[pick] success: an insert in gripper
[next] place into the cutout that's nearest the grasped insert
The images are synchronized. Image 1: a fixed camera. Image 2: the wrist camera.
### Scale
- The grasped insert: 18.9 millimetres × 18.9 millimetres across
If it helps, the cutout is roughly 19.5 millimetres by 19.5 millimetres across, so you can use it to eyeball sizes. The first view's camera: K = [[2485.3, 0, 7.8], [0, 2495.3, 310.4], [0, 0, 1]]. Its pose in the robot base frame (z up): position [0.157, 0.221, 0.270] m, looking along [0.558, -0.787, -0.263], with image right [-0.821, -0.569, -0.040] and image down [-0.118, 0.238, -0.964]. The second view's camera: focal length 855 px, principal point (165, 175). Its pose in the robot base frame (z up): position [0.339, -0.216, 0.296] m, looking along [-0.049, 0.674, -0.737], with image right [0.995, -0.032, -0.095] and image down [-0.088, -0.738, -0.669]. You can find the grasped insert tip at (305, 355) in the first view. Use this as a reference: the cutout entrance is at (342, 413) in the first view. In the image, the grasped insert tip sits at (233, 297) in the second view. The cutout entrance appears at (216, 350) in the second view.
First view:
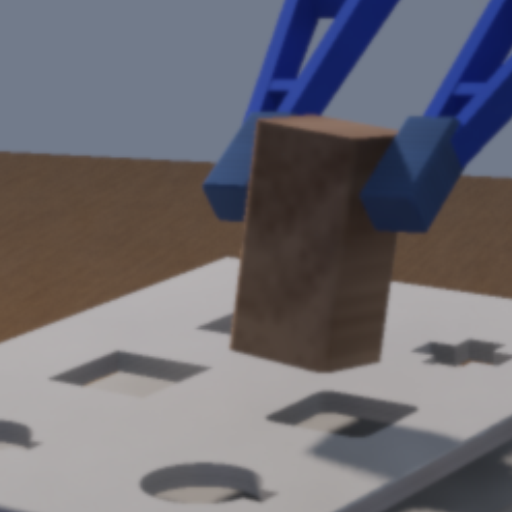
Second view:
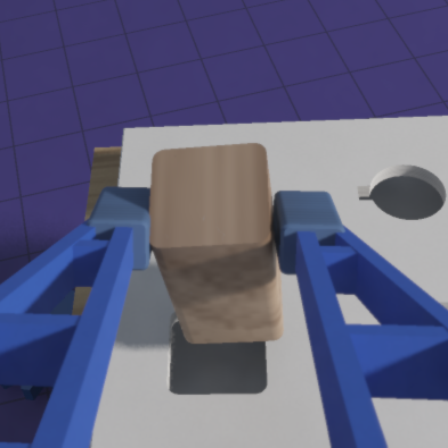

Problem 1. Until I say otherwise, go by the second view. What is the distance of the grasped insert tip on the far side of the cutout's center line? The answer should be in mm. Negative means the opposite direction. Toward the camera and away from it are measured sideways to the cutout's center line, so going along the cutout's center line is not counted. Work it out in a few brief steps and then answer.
The second view: tip at (233, 297), cutout at (216, 350)
The first view: tip at (305, 355), cutout at (342, 413)
Let g be the gap along the axis, d the offset away from the second view's camera, and s the offset to the right in the second view
s ≈ 4.0 mm
In the second view it looks 9.8 mm out along the axis: 0.51 g + 0.86 d - 0.02 s = 9.8
In the first view it looks 9.4 mm out along the axis: 0.95 g - 0.27 d + 0.14 s = 9.4
Solving: g = 10.8 mm, d = 5.1 mm
So: 5.1
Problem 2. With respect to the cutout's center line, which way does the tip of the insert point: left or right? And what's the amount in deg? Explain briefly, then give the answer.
Tip at (233, 297)
30 mm back along its center line: (214, 217)
If it were straight, that would be at (226, 197)
The difference has a component of 14.0 px left
At about 5.98 px/mm, that's 14.0 / 5.98 = 2.3 mm
Its tail end leans asin(2.3 / 30) = 4° that way, so its tip points right
So: Right, 4°
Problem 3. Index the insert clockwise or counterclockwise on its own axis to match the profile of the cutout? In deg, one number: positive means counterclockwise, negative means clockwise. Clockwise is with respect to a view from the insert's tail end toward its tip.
1
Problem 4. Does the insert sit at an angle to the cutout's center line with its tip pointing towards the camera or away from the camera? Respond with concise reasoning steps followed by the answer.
Tip at (233, 297)
30 mm back along its center line: (214, 217)
If it were straight, that would be at (226, 197)
The difference has a component of 17.9 px towards the camera
At about 4.55 px/mm, that's 17.9 / 4.55 = 3.9 mm
Its tail end leans asin(3.9 / 30) = 7° that way, so its tip points away from the camera
So: Away
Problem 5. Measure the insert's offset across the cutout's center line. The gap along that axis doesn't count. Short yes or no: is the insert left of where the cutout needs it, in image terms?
No
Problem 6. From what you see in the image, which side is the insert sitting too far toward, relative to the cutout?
The right
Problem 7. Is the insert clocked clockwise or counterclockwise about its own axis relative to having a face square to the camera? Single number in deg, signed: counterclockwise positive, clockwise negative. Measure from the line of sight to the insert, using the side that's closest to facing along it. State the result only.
-11
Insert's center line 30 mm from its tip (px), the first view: (328, 171)
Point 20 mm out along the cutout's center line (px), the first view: (341, 295)
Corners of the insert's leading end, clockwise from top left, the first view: (223, 348), (287, 336), (385, 361), (323, 374)
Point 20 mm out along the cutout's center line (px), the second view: (211, 293)
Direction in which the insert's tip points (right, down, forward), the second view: [0.17, 0.56, 0.81]
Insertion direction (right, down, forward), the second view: [0.10, 0.67, 0.74]
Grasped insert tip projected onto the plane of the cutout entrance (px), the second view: (234, 326)
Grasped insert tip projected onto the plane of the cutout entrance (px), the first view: (305, 418)
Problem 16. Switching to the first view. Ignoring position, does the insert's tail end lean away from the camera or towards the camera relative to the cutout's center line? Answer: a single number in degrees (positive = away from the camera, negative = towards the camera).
5
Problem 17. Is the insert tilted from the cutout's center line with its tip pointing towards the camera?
Yes
